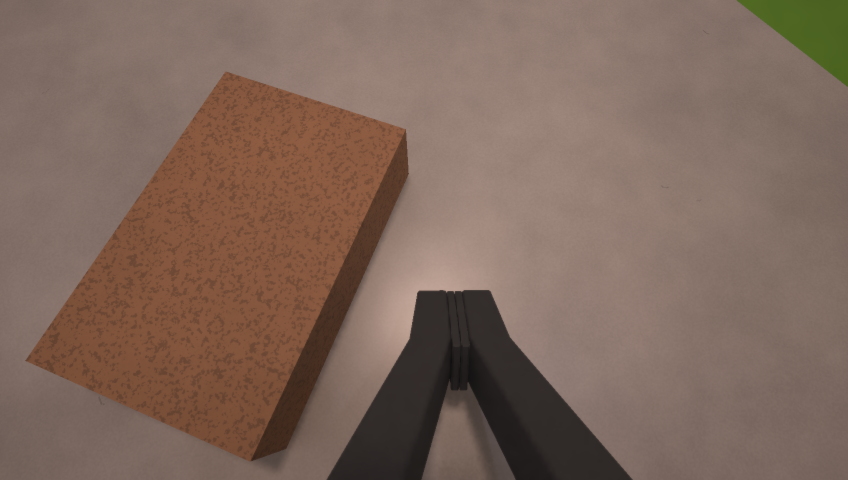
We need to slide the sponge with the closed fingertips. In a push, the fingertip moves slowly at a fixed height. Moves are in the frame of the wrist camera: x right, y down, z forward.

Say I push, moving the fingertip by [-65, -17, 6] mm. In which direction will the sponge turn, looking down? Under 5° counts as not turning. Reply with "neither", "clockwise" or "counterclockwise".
neither

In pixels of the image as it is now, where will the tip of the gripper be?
[260, 257]

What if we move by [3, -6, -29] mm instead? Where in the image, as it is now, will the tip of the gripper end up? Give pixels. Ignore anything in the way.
[474, 307]
